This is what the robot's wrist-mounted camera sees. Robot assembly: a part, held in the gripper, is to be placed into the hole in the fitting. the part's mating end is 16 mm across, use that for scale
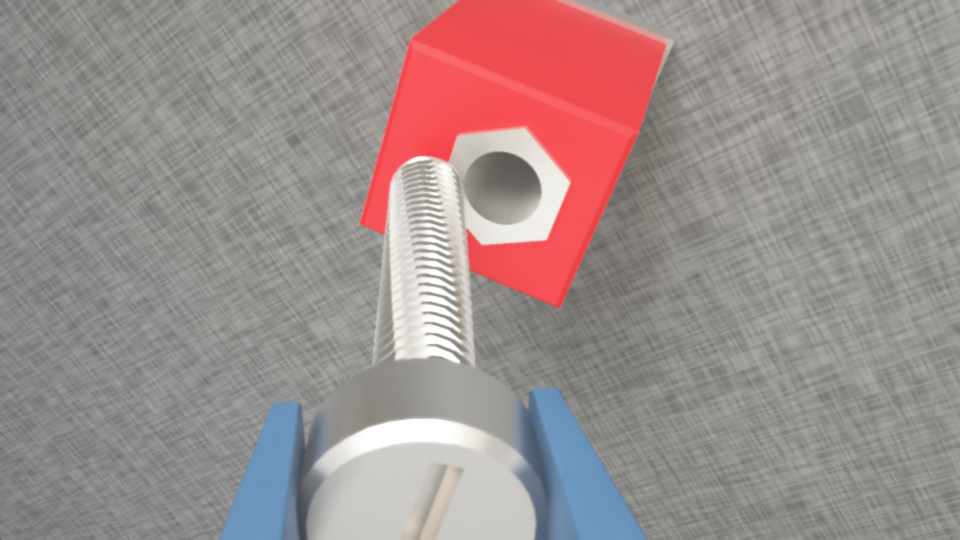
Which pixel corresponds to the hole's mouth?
[502, 188]
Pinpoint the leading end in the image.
[426, 188]
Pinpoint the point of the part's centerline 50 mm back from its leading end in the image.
[424, 307]
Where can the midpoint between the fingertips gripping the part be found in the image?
[417, 434]
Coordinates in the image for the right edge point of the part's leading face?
[459, 187]
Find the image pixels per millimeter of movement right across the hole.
4.5
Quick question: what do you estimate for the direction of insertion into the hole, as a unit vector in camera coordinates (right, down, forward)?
[0.26, -0.47, 0.84]
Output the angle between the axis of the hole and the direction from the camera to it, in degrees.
27 deg
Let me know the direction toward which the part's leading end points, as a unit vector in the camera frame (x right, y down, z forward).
[-0.05, -0.48, 0.88]
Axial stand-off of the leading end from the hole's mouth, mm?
4.4 mm
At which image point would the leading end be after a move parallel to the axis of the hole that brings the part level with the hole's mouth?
[432, 180]
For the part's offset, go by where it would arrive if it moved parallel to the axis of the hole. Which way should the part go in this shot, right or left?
It should go right.
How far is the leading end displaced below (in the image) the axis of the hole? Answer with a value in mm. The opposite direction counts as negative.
-0.2
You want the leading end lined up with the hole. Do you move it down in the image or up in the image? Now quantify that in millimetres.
down, 0.2 mm
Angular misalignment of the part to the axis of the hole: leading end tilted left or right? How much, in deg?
left, 18 deg
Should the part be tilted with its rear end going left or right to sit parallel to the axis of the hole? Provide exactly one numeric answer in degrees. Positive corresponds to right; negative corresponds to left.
-18
